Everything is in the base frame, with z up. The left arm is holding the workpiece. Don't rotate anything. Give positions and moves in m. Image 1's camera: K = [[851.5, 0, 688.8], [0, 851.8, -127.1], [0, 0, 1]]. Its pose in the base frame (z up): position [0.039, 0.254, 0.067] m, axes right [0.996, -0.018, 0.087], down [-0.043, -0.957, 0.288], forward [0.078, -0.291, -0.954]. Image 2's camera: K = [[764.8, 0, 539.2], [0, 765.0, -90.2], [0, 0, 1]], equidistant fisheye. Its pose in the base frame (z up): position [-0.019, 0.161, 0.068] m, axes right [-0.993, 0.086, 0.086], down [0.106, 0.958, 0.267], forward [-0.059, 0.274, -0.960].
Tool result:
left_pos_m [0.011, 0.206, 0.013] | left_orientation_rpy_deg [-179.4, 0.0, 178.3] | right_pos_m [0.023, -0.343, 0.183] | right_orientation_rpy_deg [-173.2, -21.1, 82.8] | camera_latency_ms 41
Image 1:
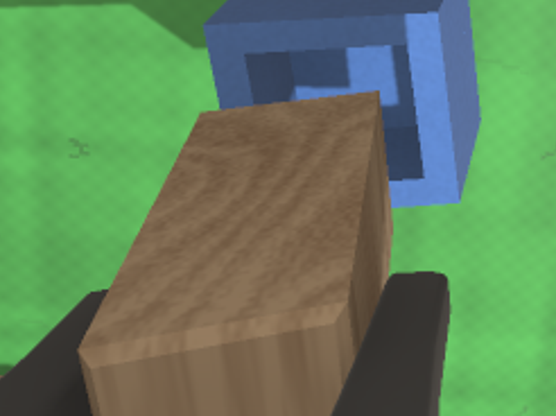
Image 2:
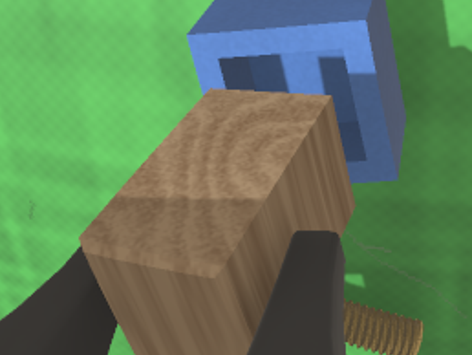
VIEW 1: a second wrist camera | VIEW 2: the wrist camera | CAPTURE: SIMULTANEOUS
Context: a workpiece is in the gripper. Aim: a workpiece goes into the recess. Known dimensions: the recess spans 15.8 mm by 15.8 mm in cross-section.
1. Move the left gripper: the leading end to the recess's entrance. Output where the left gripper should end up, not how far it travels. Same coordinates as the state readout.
[0.012, 0.206, 0.005]
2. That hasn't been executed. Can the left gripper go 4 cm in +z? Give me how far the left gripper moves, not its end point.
[0.000, 0.000, 0.040]
